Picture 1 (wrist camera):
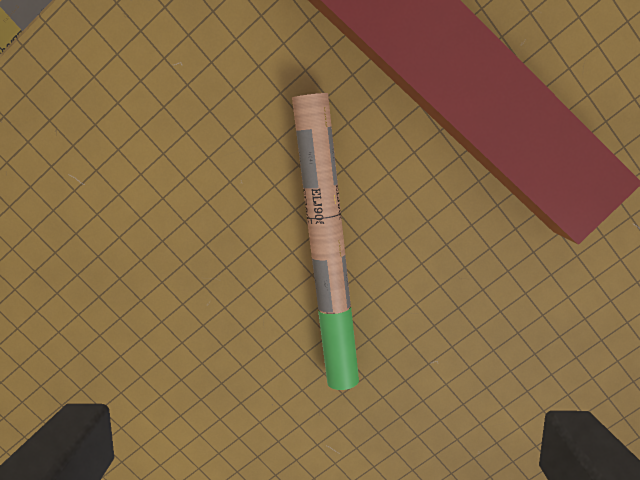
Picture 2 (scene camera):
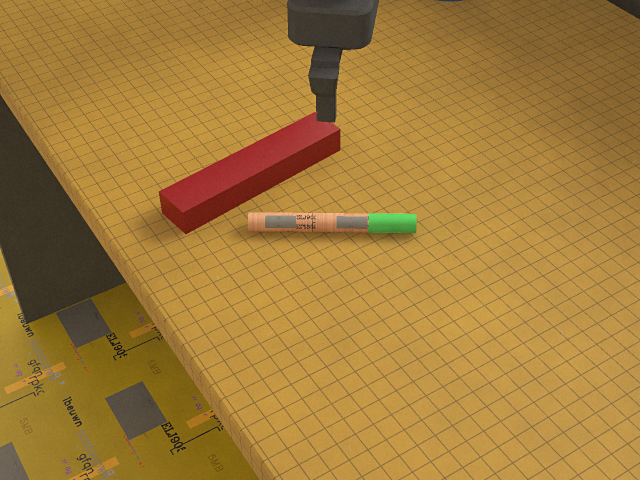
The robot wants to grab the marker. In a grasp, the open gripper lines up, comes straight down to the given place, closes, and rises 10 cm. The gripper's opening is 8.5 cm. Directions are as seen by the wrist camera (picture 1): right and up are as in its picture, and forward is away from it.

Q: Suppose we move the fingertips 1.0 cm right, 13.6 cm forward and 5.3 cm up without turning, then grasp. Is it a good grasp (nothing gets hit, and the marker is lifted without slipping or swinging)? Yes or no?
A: Yes

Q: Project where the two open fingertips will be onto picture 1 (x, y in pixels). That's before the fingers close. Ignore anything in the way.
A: [252, 210] and [432, 211]
